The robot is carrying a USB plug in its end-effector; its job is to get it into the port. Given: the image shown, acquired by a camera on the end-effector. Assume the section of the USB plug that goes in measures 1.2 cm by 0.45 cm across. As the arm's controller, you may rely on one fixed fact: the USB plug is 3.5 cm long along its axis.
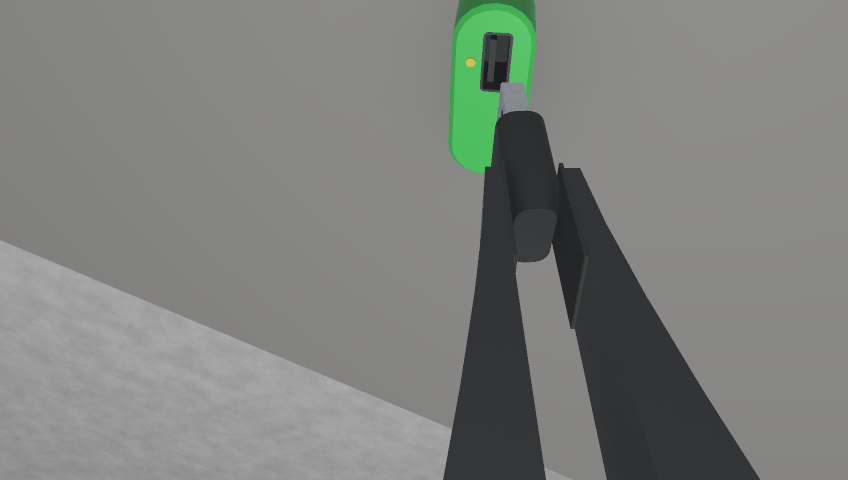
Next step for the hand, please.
Swing the USB plug's rear end 8° to the left and 5° nearer to the camera, pivoting on its tip. Shift the USB plug 3 mm to the left and 5 mm nearer to the camera. Then push it straight in.
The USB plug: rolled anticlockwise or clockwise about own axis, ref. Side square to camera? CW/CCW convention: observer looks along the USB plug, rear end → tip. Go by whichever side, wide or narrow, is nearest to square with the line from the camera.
clockwise
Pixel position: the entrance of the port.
[496, 63]
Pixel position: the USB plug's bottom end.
[509, 106]
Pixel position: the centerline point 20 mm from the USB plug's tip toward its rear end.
[521, 175]
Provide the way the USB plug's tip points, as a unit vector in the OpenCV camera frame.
[-0.03, -0.75, 0.66]
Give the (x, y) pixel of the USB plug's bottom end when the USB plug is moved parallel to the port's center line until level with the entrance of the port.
[509, 83]
